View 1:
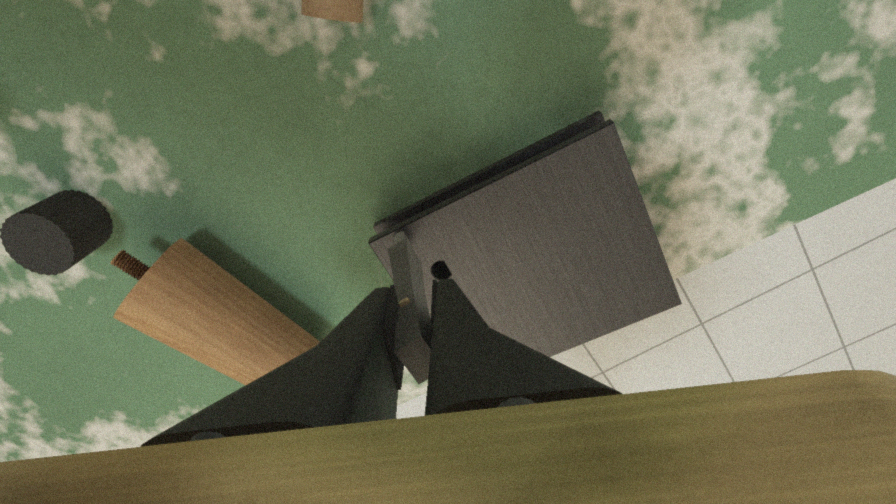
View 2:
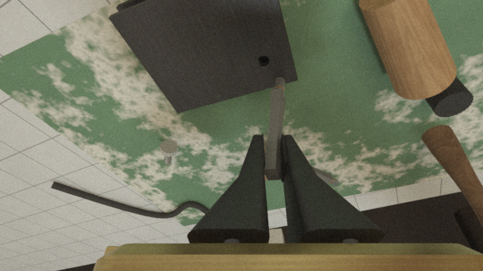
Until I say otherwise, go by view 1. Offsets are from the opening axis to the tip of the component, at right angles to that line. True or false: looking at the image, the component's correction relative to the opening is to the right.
True
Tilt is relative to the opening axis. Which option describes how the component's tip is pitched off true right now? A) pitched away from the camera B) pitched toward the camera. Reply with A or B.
A
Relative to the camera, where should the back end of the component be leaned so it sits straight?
Away from the camera
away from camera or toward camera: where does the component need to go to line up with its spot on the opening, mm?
away from camera, 10 mm
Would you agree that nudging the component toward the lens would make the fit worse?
Yes
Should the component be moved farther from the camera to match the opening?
Yes
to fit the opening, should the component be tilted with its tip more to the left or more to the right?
right
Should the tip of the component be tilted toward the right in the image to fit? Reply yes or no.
yes
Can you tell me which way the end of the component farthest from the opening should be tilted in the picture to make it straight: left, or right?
Left
